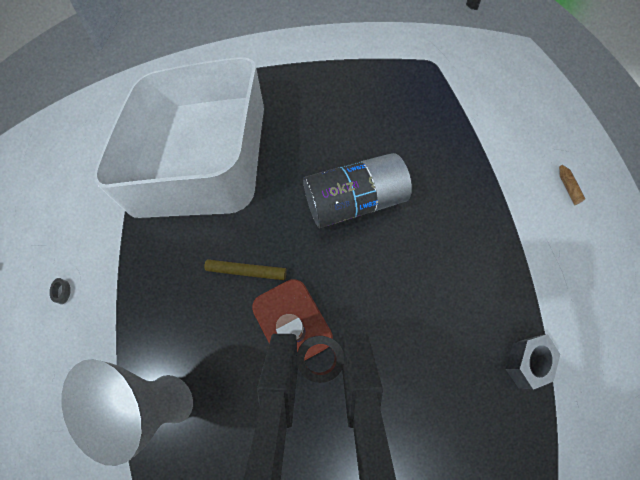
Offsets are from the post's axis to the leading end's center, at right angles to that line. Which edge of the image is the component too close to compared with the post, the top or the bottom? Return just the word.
bottom
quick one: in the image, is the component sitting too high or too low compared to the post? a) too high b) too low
b
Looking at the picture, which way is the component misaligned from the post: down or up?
Down
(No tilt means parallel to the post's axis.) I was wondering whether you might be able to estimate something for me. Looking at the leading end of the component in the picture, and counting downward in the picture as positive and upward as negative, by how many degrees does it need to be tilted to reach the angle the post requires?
+6.0°
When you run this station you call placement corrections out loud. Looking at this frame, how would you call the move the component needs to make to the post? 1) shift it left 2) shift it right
1
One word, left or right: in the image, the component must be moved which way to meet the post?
left
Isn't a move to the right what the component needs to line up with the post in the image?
No
